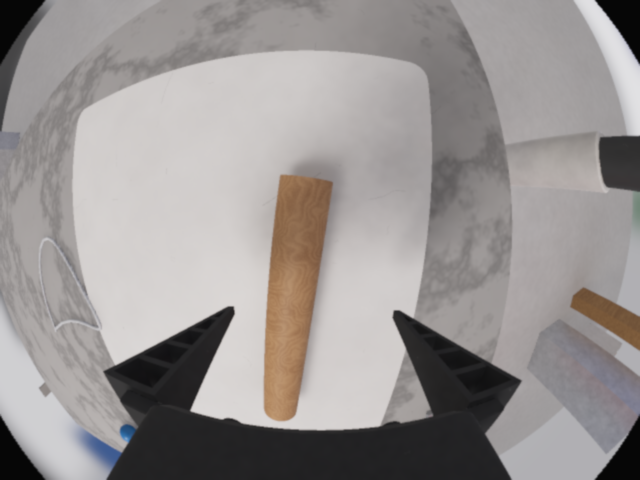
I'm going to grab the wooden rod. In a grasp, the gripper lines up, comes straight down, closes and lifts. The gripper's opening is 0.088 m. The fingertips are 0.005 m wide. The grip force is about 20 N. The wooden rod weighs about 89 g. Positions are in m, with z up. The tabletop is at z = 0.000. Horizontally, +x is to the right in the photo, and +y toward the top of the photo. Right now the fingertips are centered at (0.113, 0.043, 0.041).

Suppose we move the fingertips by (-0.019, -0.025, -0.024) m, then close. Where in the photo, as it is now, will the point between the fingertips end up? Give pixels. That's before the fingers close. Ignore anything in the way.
(286, 328)

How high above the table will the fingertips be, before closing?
0.017 m

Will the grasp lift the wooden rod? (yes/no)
yes

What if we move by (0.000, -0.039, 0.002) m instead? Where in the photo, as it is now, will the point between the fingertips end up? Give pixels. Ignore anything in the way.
(313, 368)

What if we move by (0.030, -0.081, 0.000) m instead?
(357, 403)

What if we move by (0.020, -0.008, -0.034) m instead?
(343, 299)
